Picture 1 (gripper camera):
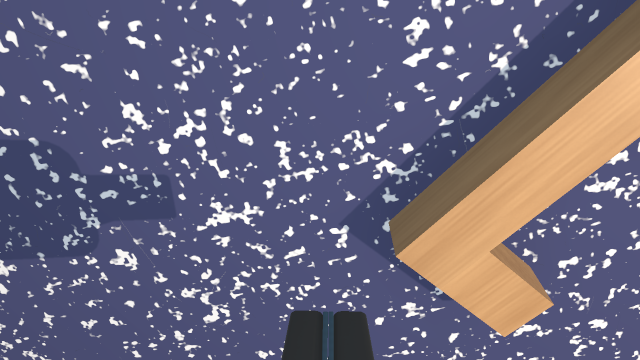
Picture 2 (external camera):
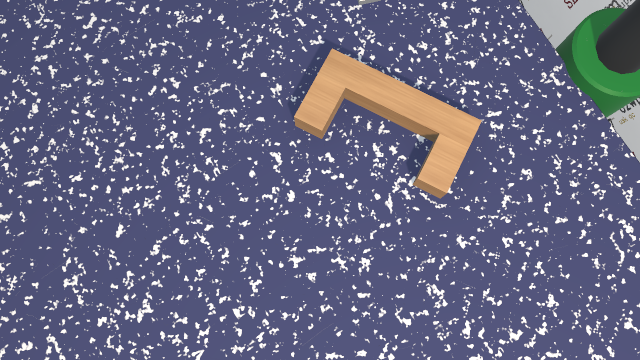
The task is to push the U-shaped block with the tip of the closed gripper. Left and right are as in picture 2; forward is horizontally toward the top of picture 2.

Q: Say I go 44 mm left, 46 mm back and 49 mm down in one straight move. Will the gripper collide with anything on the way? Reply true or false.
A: false
